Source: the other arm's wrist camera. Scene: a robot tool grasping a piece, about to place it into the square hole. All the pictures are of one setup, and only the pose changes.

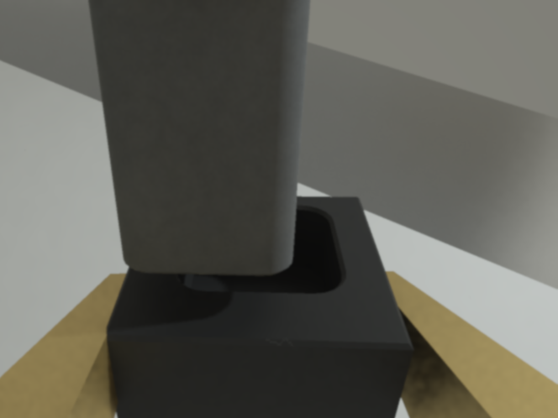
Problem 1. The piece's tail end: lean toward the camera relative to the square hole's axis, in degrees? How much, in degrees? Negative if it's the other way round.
-3

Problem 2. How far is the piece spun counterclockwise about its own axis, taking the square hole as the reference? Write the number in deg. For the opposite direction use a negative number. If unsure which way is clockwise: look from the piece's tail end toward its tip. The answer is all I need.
0

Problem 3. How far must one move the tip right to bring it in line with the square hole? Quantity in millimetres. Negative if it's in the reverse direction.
12.3
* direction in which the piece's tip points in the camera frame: [0.01, 0.86, 0.51]
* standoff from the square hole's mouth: 7.8 mm

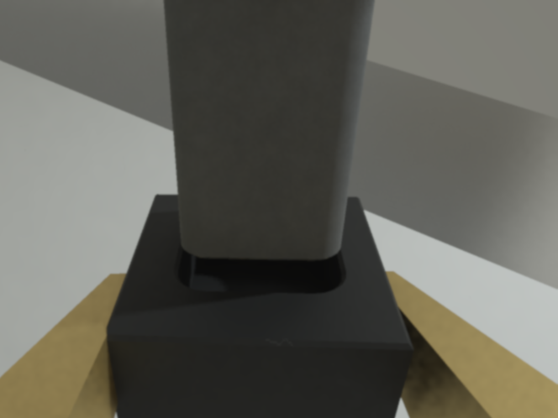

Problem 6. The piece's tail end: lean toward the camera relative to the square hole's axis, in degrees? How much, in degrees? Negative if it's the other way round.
0

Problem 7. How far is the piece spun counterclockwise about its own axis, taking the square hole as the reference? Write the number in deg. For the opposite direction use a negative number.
0

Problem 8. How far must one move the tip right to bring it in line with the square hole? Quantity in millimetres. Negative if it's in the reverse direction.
0.0
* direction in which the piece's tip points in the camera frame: [0.01, 0.83, 0.56]
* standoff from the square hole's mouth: 7.0 mm

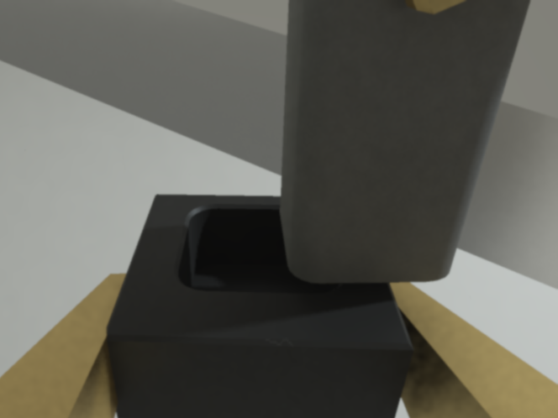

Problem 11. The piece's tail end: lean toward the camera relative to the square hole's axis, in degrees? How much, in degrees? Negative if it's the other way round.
2

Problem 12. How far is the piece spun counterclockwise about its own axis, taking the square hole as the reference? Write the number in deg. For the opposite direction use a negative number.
2

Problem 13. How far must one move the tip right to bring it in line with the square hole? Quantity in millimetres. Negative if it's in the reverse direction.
-25.5
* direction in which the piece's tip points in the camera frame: [0.03, 0.81, 0.58]
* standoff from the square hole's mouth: 3.1 mm

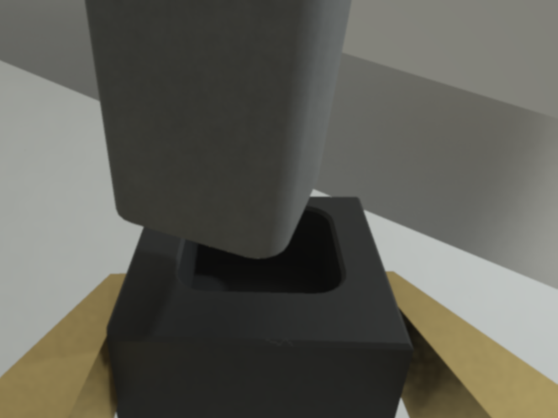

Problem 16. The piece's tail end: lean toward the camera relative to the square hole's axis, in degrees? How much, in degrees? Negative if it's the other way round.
9

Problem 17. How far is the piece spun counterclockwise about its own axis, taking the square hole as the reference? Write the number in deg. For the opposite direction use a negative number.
-18

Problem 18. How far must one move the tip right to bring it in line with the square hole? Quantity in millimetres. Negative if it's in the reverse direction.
9.3
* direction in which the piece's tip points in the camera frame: [-0.03, 0.73, 0.68]
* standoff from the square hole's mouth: 21.2 mm

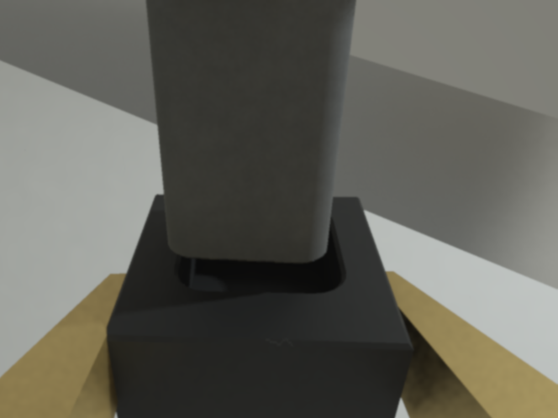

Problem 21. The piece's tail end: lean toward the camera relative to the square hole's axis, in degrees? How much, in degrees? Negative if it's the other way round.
0

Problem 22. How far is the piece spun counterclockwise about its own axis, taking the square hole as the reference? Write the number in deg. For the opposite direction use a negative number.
-3

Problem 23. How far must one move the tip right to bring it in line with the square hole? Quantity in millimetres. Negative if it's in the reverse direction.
2.7
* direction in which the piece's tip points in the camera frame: [0.01, 0.83, 0.56]
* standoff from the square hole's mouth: 6.5 mm

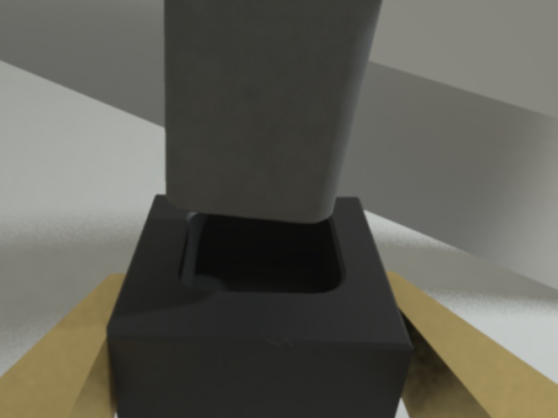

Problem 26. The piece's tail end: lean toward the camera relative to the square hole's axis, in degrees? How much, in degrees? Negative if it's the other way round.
4

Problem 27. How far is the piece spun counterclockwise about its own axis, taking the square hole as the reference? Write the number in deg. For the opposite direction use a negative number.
-2

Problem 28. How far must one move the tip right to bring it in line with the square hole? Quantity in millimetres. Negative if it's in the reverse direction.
2.6
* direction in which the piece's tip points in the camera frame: [-0.07, 0.79, 0.61]
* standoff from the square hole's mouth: 19.4 mm

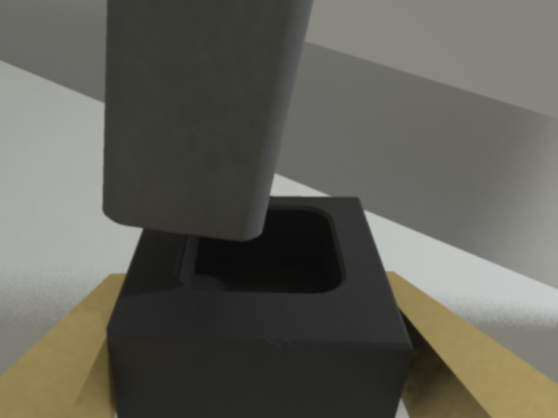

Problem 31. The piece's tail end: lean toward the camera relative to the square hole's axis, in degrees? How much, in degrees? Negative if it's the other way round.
-1

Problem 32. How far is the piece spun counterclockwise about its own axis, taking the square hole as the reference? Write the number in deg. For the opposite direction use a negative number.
2

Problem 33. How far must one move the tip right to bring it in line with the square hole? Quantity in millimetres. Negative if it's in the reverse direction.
19.0
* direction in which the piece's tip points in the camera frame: [-0.15, 0.83, 0.53]
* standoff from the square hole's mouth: 12.6 mm
